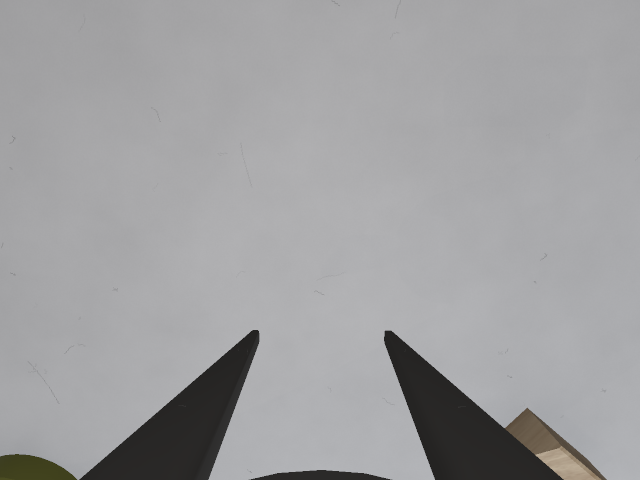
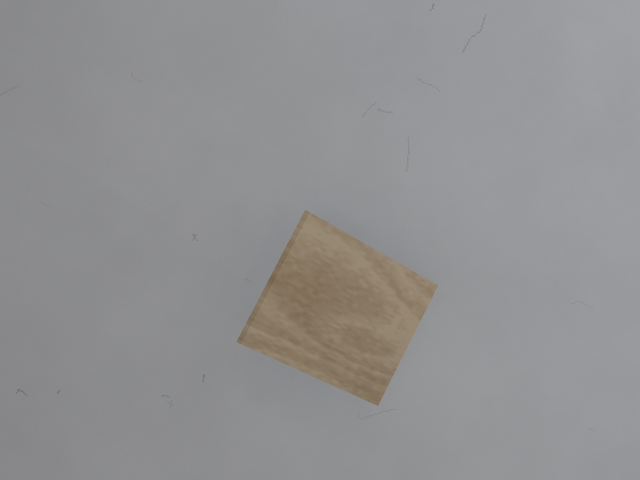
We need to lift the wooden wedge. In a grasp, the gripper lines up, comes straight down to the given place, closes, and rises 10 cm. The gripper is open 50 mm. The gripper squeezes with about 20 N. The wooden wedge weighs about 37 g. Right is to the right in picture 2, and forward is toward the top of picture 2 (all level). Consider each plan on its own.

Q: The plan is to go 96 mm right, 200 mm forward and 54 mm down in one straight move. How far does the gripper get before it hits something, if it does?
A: About 145 mm

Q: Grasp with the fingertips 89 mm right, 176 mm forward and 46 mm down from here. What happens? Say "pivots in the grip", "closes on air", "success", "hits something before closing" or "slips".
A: slips

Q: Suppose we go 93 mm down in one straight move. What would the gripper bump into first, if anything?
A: The table
